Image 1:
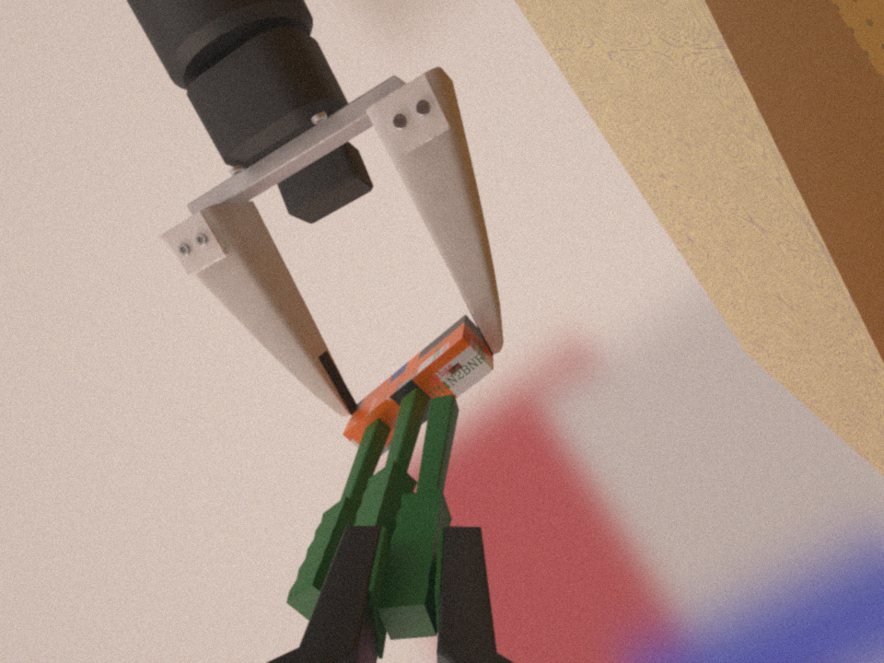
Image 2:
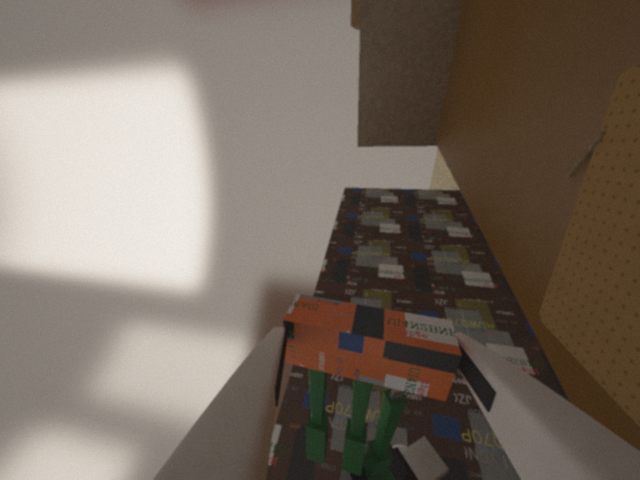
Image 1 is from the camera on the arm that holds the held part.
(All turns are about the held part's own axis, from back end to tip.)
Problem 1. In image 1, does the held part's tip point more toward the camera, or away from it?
Away

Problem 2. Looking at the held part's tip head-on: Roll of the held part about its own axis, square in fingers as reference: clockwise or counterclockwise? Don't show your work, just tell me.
Clockwise

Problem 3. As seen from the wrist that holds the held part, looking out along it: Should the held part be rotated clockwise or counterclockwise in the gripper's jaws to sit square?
Clockwise

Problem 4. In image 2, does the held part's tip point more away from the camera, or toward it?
Toward

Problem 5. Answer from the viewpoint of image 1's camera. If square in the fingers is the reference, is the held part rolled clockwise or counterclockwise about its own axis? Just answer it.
Counterclockwise
